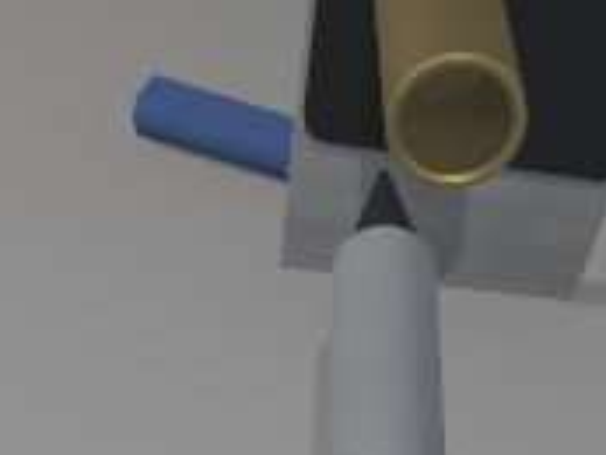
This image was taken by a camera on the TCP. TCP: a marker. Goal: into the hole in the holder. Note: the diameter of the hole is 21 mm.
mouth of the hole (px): [456, 126]
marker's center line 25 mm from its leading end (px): [384, 259]
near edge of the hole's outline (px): [451, 70]
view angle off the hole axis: 32°
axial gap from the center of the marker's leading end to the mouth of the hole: 2.8 mm
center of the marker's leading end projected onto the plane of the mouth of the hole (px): [383, 164]
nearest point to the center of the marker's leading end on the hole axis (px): [457, 135]

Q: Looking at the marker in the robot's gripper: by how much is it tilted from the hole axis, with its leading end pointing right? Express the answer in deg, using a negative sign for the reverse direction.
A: 2

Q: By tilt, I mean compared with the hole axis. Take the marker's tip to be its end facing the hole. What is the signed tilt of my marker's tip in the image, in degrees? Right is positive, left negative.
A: 2°

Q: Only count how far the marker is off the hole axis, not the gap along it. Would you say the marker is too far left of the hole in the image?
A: Yes

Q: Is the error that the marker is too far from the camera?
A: Yes

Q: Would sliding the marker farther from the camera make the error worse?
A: Yes
